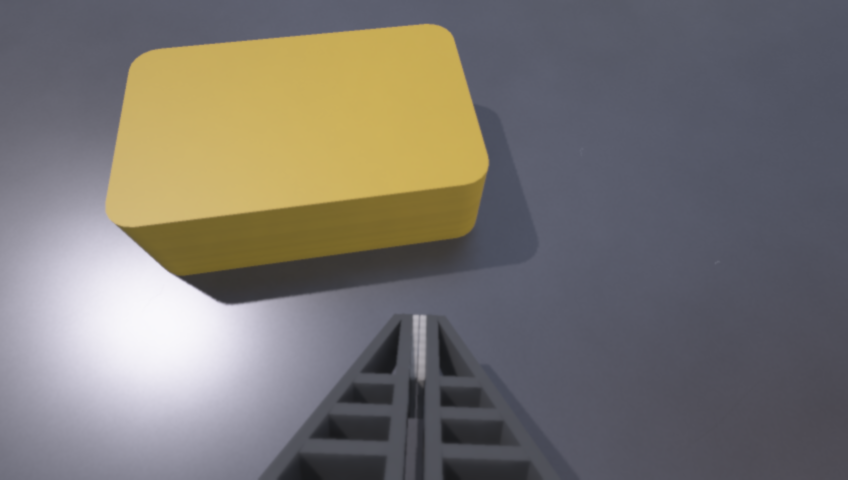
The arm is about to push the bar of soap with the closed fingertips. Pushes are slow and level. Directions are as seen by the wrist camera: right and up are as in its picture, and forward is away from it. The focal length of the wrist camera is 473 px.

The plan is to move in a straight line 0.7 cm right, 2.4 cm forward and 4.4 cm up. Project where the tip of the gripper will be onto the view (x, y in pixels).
[446, 155]

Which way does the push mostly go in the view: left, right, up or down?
up

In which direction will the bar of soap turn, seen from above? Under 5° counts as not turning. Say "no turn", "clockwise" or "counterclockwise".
counterclockwise
